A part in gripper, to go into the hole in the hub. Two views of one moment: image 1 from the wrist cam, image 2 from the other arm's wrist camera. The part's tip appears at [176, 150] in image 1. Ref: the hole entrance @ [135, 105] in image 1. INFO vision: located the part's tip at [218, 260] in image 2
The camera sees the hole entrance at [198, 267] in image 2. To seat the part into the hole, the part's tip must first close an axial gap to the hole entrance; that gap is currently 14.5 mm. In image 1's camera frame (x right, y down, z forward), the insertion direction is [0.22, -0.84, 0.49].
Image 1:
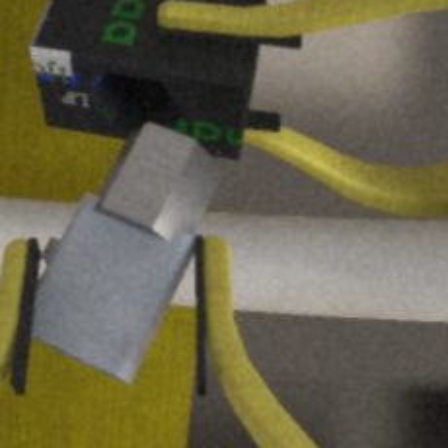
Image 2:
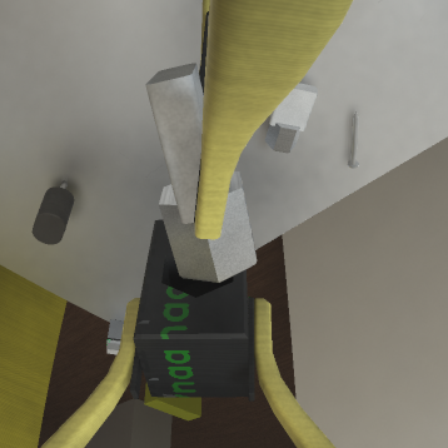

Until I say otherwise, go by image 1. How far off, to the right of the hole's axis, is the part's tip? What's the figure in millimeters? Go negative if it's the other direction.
11.2

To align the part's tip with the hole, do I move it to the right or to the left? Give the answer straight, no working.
left

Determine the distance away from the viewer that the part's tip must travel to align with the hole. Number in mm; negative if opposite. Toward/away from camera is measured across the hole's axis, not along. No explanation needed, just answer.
8.8

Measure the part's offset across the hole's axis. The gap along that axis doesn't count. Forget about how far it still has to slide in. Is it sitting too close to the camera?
Yes

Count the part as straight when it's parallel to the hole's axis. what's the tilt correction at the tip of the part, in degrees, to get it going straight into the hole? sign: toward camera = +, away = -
-12°

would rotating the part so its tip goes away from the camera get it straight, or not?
yes

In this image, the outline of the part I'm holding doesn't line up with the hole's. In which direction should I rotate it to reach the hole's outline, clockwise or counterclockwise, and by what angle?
Clockwise, 3°.

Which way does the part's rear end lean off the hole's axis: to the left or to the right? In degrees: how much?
left, 11°

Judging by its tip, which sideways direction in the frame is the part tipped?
Right
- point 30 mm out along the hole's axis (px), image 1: [100, 219]
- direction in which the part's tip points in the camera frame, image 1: [0.43, -0.85, 0.30]
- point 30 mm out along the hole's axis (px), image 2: [189, 180]
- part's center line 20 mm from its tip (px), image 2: [200, 186]
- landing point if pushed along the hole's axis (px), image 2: [221, 299]
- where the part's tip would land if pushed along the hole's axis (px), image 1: [190, 96]

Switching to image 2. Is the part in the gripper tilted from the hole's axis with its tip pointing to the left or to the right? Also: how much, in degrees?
right, 8°

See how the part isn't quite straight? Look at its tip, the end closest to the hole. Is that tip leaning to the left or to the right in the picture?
Right
